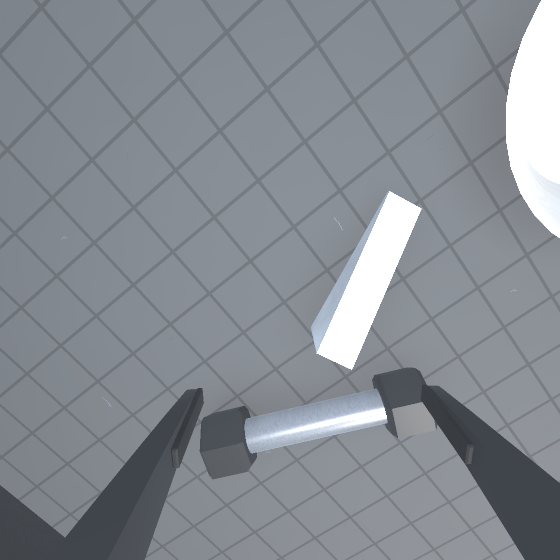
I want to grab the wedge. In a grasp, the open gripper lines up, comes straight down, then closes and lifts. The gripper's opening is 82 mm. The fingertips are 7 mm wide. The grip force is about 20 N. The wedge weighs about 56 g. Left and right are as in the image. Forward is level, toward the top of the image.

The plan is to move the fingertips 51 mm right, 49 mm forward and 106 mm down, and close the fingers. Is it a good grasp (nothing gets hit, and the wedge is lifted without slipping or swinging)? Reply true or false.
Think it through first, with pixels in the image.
Open fingertips: [314, 234] and [439, 231]
Their height above the table: 12 mm
Way in: clear.
The fingers overlap it by 3 mm from their tips.
They meet a corner or a slope.
That's too steep for friction to hold.
Answer: false

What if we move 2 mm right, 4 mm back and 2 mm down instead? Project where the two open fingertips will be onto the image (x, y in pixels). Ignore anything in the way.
[210, 401] and [423, 398]

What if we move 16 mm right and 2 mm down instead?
[245, 392] and [460, 389]

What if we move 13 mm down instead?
[210, 376] and [407, 373]

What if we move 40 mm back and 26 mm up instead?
[191, 548] and [441, 546]

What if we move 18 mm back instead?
[206, 436] and [415, 433]

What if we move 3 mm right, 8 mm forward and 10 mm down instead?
[214, 364] and [419, 360]

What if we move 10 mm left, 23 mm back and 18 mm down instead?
[194, 415] and [377, 412]

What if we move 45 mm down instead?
[224, 342] and [383, 339]
